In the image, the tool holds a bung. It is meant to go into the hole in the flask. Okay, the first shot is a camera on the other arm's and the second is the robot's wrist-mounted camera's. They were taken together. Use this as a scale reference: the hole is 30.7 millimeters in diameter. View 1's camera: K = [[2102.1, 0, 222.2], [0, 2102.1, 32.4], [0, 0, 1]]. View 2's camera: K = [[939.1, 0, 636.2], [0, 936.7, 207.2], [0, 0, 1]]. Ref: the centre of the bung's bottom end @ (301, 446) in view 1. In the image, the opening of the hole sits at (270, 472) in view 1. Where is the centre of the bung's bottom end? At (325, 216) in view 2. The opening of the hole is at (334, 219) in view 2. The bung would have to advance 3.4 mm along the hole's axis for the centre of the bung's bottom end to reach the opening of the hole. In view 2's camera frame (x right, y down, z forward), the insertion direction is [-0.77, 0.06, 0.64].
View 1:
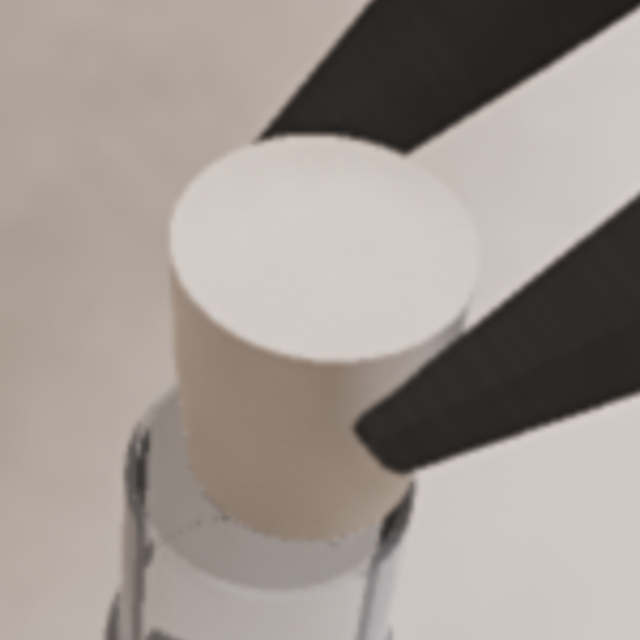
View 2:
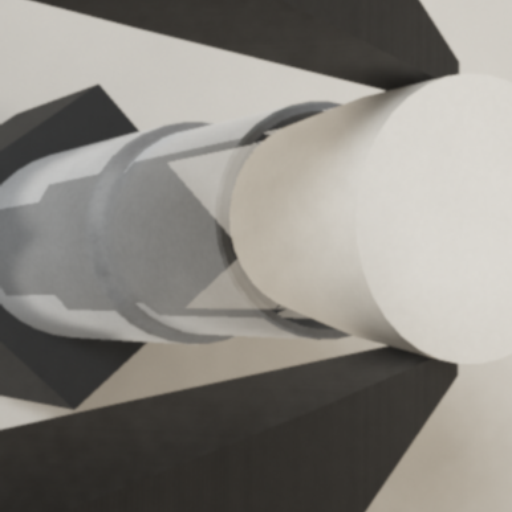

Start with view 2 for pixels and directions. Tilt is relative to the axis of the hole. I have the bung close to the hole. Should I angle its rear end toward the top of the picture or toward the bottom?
Top

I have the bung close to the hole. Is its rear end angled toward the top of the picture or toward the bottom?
Bottom

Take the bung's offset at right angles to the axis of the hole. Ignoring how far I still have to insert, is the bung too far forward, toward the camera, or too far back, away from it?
It's too far forward.

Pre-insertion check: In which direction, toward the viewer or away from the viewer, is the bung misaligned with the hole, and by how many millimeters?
Toward the viewer, 4 mm

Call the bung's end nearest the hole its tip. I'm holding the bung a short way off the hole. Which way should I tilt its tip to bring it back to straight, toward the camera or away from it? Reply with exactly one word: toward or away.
toward

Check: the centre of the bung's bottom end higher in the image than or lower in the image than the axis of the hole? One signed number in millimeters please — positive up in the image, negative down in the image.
1
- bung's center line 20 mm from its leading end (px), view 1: (315, 327)
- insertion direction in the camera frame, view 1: [-0.05, 0.72, 0.69]
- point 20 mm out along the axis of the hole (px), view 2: (423, 210)
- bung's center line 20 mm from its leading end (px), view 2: (413, 217)
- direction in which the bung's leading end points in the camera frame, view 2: [-0.75, 0.00, 0.66]
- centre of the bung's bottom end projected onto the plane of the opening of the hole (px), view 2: (311, 218)
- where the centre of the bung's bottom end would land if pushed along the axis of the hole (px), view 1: (298, 463)

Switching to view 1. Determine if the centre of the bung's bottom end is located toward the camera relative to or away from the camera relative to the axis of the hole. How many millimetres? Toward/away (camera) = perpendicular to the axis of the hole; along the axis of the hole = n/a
2 mm away
